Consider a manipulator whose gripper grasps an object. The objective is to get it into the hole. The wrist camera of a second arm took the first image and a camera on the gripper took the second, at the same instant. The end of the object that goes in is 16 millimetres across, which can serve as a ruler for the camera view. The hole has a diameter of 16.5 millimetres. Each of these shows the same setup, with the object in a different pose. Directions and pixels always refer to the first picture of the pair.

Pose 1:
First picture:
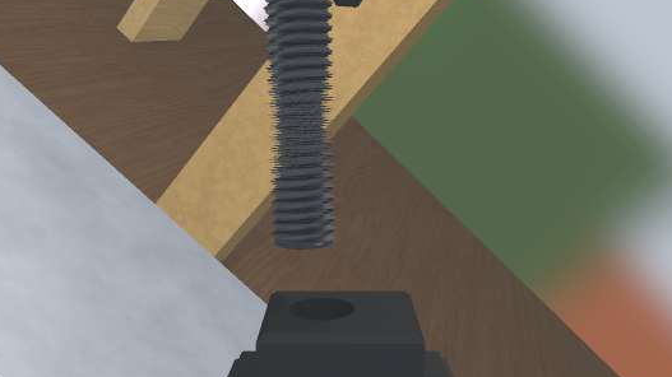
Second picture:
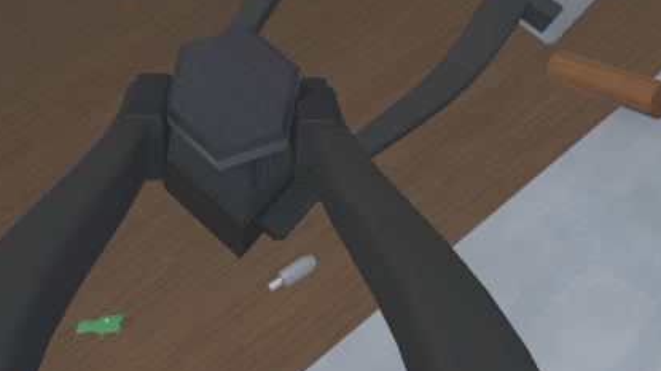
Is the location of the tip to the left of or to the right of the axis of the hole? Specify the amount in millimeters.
left, 4 mm
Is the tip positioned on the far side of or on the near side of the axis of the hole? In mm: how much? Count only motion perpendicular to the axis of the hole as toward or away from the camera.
far side, 5 mm
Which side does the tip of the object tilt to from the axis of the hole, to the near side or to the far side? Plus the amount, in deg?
near side, 5 degrees
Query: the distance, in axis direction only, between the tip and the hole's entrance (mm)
15 mm

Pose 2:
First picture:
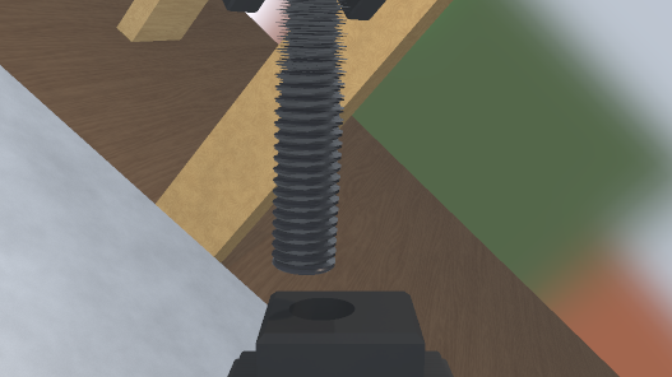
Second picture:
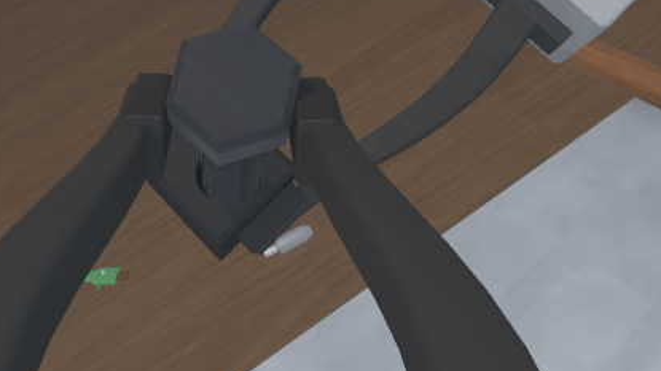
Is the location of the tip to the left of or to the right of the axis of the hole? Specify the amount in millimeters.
left, 4 mm
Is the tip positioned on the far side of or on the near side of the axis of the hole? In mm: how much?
far side, 1 mm
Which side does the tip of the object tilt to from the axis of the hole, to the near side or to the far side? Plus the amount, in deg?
far side, 4 degrees
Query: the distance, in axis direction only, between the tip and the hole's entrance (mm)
11 mm

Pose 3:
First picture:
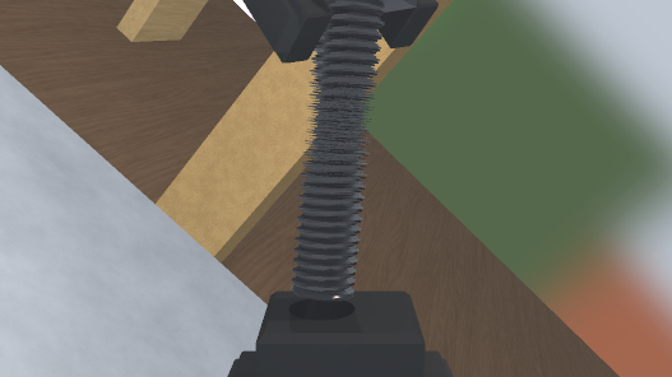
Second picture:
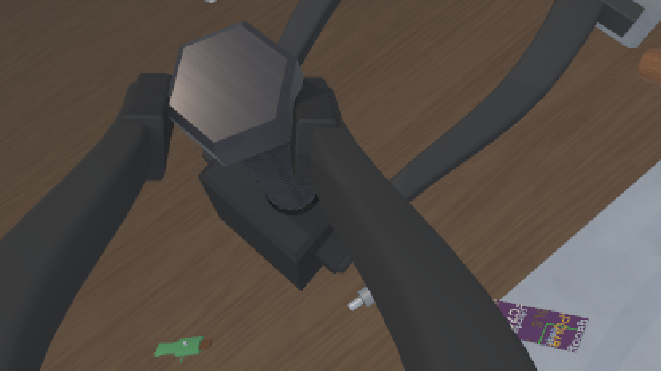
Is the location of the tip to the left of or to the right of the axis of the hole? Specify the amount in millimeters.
0 mm
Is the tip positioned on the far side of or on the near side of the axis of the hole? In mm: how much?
0 mm
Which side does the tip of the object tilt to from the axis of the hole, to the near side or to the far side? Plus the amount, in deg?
near side, 4 degrees
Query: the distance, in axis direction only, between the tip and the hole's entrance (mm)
4 mm

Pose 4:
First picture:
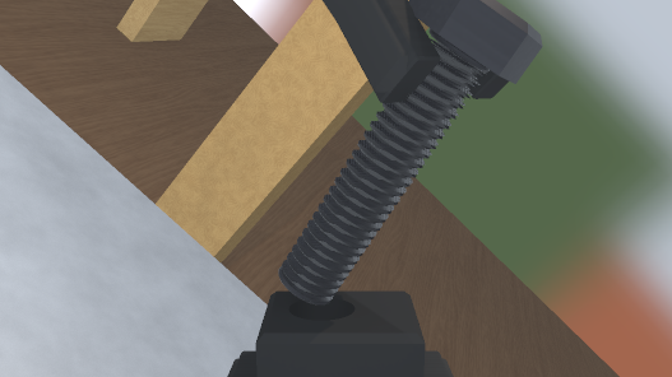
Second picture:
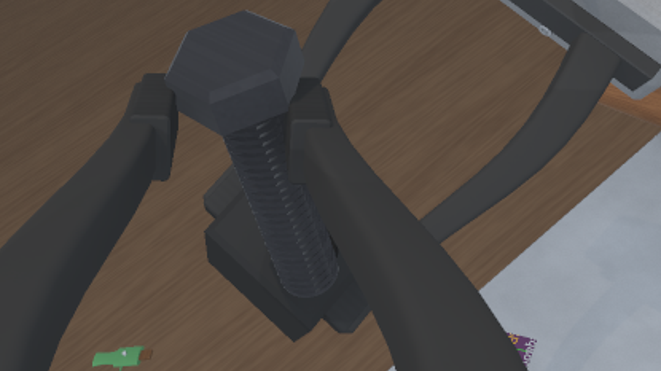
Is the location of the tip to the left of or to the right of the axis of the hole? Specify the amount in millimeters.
left, 4 mm
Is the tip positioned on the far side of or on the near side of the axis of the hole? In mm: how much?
far side, 6 mm
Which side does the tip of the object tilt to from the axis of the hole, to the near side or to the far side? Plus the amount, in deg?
far side, 12 degrees
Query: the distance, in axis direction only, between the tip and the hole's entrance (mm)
4 mm

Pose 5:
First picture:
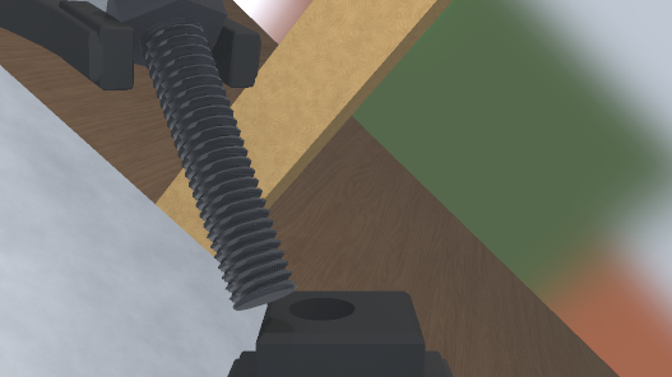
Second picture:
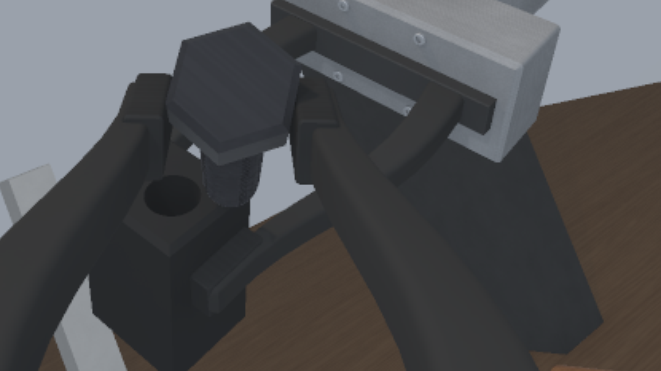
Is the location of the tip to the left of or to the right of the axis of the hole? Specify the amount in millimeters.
left, 13 mm
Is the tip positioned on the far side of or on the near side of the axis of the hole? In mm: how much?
near side, 10 mm
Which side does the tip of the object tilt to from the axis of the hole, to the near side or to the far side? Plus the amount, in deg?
near side, 26 degrees
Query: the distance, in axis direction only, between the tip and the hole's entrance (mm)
6 mm

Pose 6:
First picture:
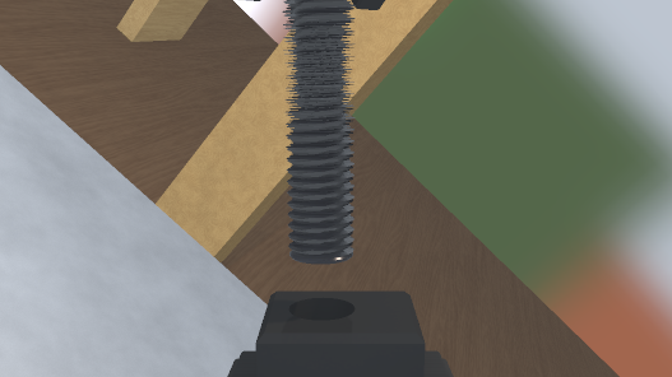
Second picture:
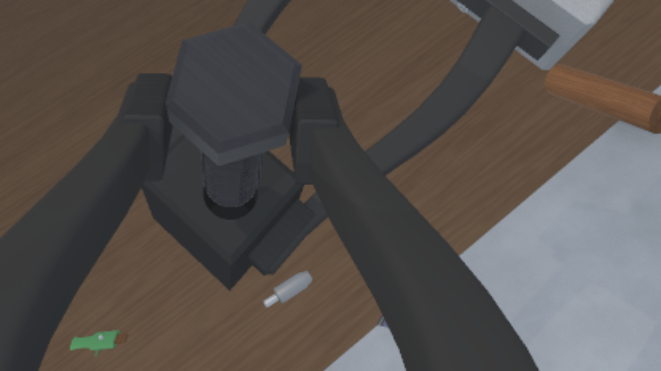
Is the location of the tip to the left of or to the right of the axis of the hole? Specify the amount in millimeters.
0 mm
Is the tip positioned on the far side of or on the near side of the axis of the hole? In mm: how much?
0 mm
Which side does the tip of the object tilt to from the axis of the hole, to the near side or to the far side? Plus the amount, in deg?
0 degrees
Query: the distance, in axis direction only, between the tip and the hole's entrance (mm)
14 mm
